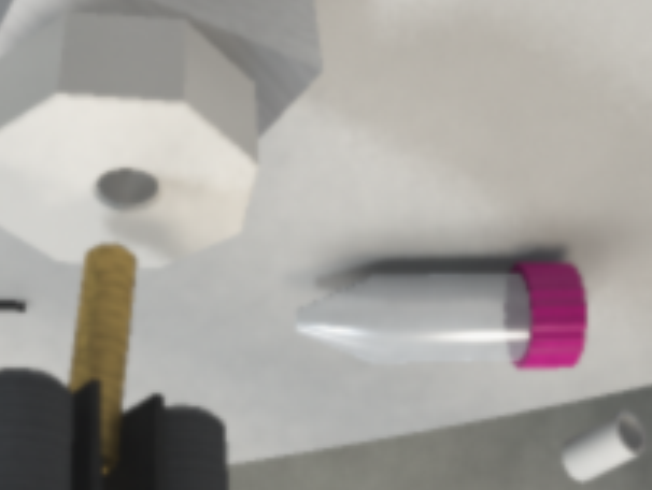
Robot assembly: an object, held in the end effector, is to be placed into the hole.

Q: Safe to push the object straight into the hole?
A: Not yet. Tilt the object's tail end 3° to the right and 4° nearer to the camera, pivoting on its tip. Shift the object 2 mm to the right and 3 mm nearer to the camera. Then guide it straight in.
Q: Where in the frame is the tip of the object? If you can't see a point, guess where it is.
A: (111, 252)
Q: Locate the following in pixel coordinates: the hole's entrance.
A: (127, 190)
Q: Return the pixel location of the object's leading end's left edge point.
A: (93, 250)
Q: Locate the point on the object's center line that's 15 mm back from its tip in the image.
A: (101, 346)
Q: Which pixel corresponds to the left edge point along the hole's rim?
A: (97, 188)
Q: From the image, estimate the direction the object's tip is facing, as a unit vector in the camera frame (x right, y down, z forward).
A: [0.11, -0.88, 0.46]
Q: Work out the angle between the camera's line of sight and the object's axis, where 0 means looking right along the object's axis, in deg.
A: 60°
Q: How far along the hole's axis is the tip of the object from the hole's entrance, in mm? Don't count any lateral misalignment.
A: 9 mm
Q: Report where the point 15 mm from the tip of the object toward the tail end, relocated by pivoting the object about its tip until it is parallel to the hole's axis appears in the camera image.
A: (105, 343)
